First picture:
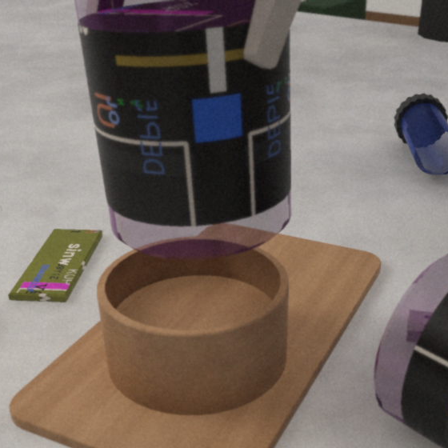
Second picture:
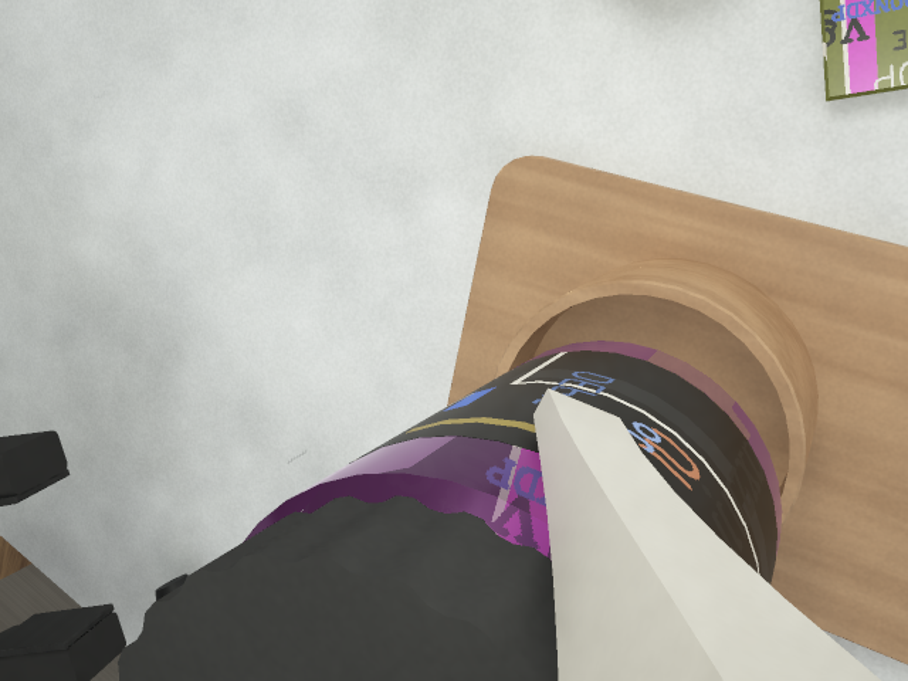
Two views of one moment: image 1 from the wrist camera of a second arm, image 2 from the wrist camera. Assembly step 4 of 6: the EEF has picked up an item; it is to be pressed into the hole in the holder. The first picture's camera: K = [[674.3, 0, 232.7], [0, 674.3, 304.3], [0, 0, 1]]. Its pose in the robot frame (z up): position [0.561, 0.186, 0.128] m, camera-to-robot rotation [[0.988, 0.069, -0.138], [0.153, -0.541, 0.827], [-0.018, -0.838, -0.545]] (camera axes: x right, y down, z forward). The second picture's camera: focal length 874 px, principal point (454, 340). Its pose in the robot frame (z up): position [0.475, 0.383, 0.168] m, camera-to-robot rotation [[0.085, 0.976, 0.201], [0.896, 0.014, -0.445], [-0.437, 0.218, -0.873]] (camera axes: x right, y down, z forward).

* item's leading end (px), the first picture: (201, 221)
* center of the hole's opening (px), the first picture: (193, 279)
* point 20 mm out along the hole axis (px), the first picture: (189, 214)
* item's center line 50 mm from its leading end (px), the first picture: (184, 22)
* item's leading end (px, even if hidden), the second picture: (613, 494)
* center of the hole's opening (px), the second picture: (633, 438)
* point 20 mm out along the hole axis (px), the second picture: (599, 481)
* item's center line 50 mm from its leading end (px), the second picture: (486, 663)
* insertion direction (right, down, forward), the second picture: [0.44, -0.22, 0.87]
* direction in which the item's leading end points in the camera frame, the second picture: [0.42, -0.18, 0.89]
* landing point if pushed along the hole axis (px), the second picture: (642, 456)
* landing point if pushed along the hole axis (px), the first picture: (204, 277)
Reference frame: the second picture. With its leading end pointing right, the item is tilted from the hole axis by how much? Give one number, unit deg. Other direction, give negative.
-1
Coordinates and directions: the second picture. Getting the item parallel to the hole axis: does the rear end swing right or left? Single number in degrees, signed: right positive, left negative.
-1
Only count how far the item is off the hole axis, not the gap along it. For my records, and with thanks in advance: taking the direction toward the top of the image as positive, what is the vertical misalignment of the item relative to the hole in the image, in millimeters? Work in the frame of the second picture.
-2.9 mm
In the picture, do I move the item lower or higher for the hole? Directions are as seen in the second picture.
Move it higher in the picture.
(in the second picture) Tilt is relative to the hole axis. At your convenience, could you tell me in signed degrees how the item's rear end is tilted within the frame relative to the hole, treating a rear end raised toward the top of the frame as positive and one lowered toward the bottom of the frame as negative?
+2°
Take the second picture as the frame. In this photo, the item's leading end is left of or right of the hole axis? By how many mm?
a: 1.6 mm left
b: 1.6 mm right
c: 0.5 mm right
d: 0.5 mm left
b
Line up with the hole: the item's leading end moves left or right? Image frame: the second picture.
left
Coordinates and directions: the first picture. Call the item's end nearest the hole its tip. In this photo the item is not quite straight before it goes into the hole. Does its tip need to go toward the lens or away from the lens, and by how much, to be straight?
Away from the lens, 2°
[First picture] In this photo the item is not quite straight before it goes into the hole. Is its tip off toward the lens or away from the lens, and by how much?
Toward the lens, 2°
